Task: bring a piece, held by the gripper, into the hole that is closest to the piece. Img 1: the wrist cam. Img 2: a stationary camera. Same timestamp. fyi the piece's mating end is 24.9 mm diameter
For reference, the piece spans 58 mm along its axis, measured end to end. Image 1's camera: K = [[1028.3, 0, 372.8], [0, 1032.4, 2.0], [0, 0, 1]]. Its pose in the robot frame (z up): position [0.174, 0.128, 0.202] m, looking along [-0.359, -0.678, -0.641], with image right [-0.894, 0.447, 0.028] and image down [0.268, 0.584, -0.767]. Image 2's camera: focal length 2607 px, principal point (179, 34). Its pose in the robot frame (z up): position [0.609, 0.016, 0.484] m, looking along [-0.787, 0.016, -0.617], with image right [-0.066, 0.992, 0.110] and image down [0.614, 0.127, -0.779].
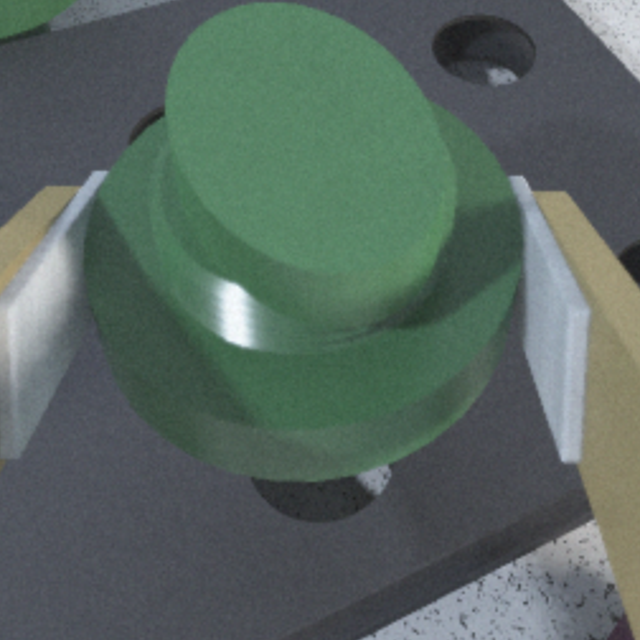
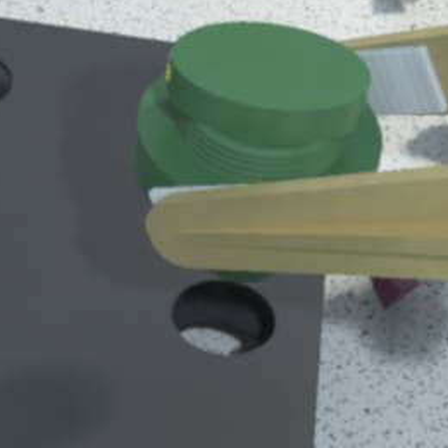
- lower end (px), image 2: (240, 248)
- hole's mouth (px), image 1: (320, 445)
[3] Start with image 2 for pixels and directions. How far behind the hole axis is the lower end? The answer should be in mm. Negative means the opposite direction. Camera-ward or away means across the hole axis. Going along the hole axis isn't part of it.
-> -2
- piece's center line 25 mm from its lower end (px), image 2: (253, 172)
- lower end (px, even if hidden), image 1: (311, 377)
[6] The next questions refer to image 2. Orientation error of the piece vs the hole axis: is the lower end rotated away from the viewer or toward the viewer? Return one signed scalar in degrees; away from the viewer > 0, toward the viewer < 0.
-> 0.6
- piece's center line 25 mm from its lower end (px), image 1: (307, 283)
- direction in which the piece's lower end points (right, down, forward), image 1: [-0.02, 0.77, 0.64]
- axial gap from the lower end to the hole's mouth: 26 mm
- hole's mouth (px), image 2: (223, 316)
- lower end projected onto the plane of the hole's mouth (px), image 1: (313, 456)
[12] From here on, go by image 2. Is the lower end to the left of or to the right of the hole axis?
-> right
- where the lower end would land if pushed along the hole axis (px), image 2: (228, 323)
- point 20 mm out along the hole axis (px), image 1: (320, 384)
